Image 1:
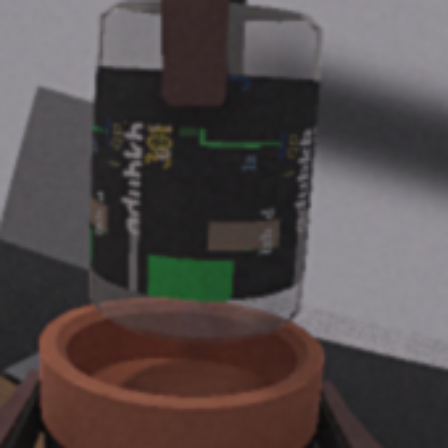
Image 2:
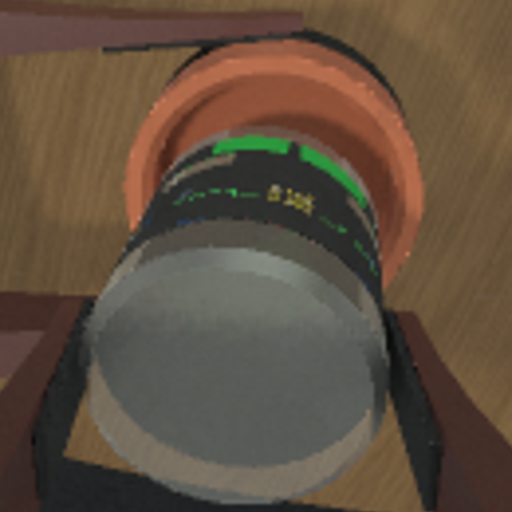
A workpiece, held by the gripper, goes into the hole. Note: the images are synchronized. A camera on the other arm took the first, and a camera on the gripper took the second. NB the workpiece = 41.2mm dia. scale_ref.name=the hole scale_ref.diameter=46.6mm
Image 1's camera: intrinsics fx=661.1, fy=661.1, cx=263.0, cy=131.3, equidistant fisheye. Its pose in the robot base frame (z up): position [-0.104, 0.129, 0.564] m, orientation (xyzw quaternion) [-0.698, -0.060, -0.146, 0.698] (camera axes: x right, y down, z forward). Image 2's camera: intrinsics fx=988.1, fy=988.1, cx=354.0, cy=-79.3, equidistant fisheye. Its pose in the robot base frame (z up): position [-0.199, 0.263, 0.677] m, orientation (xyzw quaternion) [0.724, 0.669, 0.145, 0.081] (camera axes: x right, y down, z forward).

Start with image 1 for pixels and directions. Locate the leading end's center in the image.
[195, 305]
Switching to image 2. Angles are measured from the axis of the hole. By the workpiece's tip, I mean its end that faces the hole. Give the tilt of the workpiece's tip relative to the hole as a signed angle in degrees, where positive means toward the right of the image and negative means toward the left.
+2°
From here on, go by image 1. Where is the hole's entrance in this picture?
[182, 341]
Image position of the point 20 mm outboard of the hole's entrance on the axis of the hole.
[186, 245]
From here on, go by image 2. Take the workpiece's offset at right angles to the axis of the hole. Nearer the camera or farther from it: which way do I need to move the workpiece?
Nearer the camera.
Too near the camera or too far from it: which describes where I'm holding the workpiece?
Too far from it.
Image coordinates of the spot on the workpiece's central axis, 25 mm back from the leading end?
[251, 289]
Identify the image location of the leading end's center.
[264, 229]
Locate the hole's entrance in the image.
[272, 200]
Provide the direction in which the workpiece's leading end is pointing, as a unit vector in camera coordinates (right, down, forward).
[-0.01, -0.09, 1.00]
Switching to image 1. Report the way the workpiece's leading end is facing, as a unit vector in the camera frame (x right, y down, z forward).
[-0.07, 0.99, 0.09]
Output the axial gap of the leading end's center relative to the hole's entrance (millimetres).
8.3
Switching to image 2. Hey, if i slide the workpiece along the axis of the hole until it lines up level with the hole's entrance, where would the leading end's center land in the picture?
[266, 212]
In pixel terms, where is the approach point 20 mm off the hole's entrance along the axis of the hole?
[267, 243]
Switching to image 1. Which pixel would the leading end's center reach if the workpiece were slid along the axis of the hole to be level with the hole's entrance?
[193, 344]
